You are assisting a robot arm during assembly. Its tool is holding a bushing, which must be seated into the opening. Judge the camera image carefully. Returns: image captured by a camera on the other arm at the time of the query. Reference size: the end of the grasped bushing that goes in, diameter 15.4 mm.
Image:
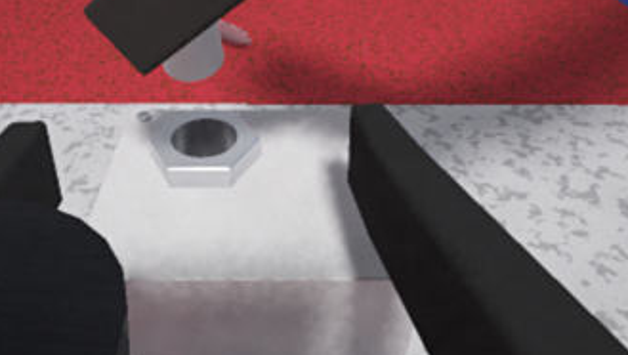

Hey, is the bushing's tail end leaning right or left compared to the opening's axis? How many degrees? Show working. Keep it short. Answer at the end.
Tip at [193, 59]
10 mm back along its center line: [186, 29]
If it were straight, that would be at [190, 22]
The difference has a component of 5.0 px left
At about 4.23 px/mm, that's 5.0 / 4.23 = 1.2 mm
Its tail end leans asin(1.2 / 10) = 7° that way, so its tip points right
=> left, 7°
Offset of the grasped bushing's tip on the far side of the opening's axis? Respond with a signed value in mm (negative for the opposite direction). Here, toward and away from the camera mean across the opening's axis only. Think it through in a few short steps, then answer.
Tip at [193, 59], opening at [204, 137]
Gap along the axis ≈ 27.7 mm
Pushed straight in, it lands at [201, 146]
Its miss has a component of 8.9 px to the near side
Scale that way ≈ 2.11 px/mm
Offset = 8.9 / 2.11 = 4.2 mm
=> -4.2
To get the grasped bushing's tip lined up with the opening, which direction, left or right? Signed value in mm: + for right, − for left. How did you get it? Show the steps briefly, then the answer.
Tip at [193, 59], opening at [204, 137]
Gap along the axis ≈ 27.7 mm
Pushed straight in, it lands at [201, 146]
Its miss has a component of 3.7 px left
Scale that way ≈ 3.56 px/mm
Offset = 3.7 / 3.56 = 1.0 mm
=> 1.0
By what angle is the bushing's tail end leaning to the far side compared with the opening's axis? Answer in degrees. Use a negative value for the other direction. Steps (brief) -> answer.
Tip at [193, 59]
10 mm back along its center line: [186, 29]
If it were straight, that would be at [190, 22]
The difference has a component of 4.9 px to the near side
At about 1.79 px/mm, that's 4.9 / 1.79 = 2.7 mm
Its tail end leans asin(2.7 / 10) = 16° that way, so its tip points to the far side
=> -16
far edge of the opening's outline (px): [202, 118]
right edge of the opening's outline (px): [237, 134]
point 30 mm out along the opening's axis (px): [196, 43]
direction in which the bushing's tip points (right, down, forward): [0.05, 0.61, 0.79]
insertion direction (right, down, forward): [-0.01, 0.82, 0.57]
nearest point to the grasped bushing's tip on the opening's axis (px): [197, 51]
